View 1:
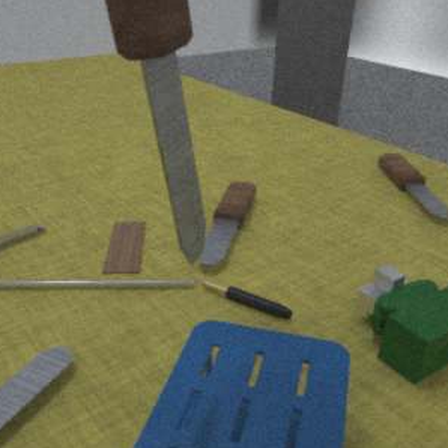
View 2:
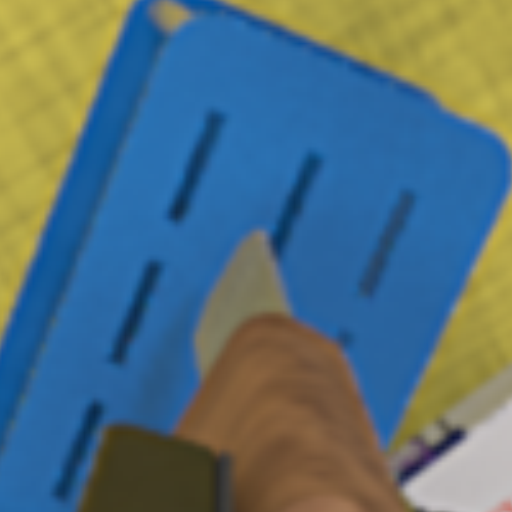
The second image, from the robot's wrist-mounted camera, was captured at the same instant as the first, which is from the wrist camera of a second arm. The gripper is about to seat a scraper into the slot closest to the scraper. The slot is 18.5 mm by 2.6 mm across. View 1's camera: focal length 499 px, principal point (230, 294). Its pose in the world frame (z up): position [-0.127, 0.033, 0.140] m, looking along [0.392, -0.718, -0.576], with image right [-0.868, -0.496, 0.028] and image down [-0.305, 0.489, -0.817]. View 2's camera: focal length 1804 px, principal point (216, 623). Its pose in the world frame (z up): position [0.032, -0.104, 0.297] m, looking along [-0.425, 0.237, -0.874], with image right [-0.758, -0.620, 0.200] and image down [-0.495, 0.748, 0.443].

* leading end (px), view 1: (197, 257)
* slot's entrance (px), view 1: (211, 358)
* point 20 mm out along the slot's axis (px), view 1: (211, 317)
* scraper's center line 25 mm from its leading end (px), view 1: (183, 184)
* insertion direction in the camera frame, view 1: [-0.03, 0.82, 0.58]
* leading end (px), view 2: (226, 270)
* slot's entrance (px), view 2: (196, 170)
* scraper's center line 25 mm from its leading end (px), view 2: (237, 319)
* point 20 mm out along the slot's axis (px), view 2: (221, 199)
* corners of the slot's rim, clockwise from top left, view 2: (212, 113), (226, 119), (181, 226), (167, 220)
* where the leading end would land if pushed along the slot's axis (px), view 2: (166, 191)
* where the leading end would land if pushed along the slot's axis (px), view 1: (198, 365)
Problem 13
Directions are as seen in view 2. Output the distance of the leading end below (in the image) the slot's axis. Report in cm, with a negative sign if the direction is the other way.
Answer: 0.31
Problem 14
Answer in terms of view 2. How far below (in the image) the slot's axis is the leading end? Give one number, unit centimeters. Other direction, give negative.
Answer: 0.31
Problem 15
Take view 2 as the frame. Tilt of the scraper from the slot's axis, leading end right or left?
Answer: right
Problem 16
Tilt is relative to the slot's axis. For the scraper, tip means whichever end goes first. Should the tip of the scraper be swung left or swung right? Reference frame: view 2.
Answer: It should be swung left.
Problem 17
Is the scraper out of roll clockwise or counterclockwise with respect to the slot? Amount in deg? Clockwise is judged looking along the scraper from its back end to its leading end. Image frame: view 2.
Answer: clockwise, 7°
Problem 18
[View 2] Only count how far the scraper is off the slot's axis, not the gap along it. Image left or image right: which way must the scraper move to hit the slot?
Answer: Image right
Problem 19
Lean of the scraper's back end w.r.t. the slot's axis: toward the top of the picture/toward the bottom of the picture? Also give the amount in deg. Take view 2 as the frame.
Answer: up, 2°
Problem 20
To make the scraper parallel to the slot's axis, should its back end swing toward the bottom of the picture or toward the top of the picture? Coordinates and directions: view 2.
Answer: down
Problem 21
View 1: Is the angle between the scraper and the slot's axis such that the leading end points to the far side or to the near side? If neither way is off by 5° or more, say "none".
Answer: none
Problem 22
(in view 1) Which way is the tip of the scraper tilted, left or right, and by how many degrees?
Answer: Right, 9 degrees
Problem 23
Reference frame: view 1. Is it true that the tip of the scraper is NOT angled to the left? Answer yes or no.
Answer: yes
